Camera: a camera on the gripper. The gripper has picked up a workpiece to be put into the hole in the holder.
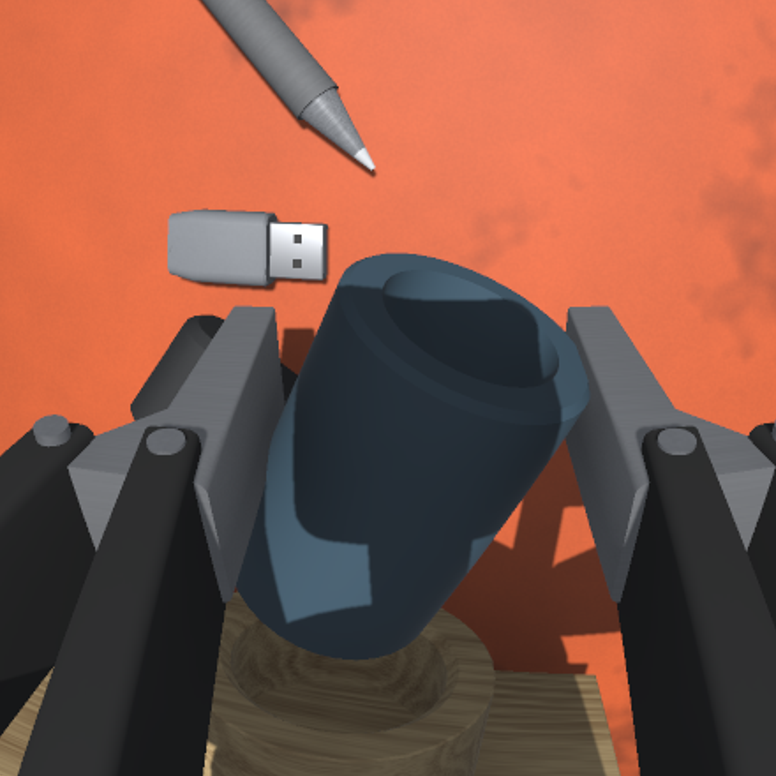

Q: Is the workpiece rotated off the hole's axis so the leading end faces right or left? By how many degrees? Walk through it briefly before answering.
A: Leading end at (333,570)
50 mm back along its center line: (447,371)
If it were straight, that would be at (359,311)
The difference has a component of 88.7 px right
At about 6.43 px/mm, that's 88.7 / 6.43 = 13.8 mm
Its back end leans asin(13.8 / 50) = 16° that way, so its leading end points left
=> Left, 16 degrees
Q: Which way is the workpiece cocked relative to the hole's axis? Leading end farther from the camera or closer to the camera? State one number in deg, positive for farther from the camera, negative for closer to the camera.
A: 19
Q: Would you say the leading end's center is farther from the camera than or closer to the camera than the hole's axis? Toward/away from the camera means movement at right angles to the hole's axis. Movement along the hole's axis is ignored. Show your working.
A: Leading end at (333,570), hole at (340,655)
Gap along the axis ≈ 17.7 mm
Pushed straight in, it lands at (326,642)
Its miss has a component of 11.4 px farther from the camera
Scale that way ≈ 3.0 px/mm
Offset = 11.4 / 3.0 = 3.8 mm
=> Farther
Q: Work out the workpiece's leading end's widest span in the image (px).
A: 215 px
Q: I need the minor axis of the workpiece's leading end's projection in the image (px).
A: 153 px
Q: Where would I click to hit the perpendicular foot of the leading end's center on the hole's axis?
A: (347,582)
